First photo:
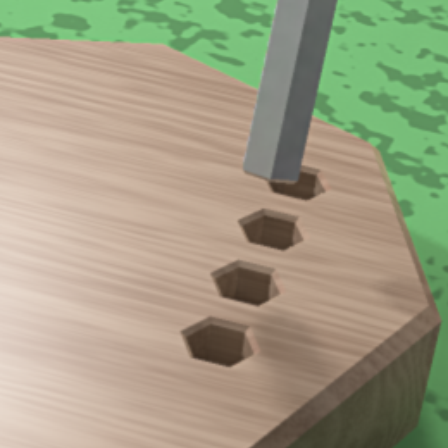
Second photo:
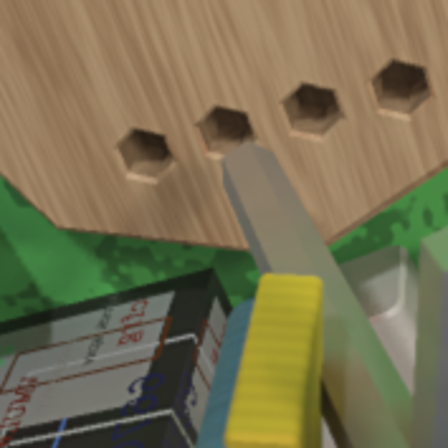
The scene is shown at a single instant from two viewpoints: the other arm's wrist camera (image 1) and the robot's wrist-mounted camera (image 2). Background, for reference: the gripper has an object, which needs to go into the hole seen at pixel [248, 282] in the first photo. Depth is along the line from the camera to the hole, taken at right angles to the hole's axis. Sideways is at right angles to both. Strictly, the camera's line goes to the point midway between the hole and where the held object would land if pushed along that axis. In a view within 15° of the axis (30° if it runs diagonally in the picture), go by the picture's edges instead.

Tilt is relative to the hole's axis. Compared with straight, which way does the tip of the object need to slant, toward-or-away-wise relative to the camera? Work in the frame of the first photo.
Away from the camera

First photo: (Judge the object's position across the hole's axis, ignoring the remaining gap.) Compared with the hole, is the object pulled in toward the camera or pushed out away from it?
Pushed out

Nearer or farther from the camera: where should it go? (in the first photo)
nearer

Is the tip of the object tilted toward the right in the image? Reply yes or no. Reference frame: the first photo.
no

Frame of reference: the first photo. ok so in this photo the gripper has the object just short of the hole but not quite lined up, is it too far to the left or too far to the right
too far to the right

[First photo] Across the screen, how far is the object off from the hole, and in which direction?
0.8 mm to the right

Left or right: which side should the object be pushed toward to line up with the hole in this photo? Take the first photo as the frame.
left
